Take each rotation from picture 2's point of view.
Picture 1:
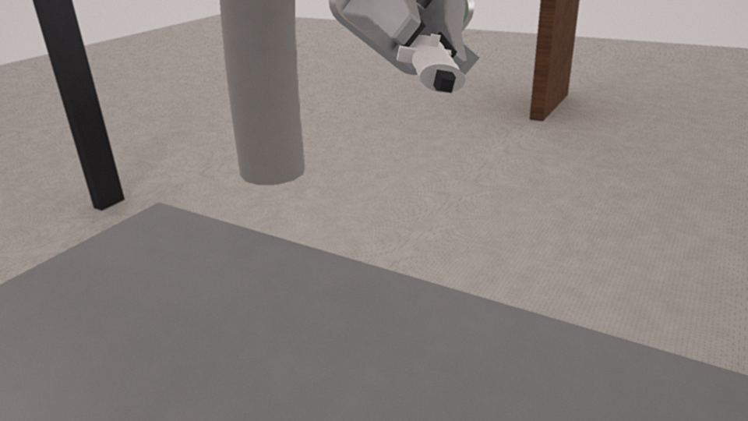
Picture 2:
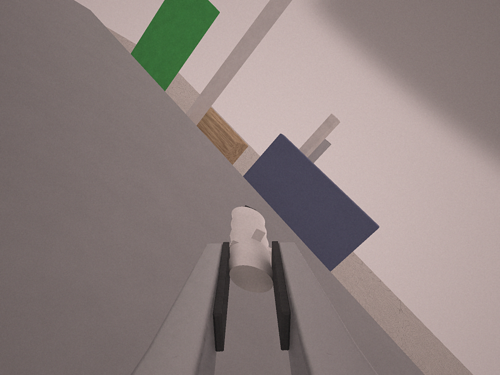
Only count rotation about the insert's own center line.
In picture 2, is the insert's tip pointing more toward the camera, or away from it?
away
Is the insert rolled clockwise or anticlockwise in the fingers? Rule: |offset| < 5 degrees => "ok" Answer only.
clockwise
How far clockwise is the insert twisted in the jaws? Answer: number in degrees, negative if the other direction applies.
28
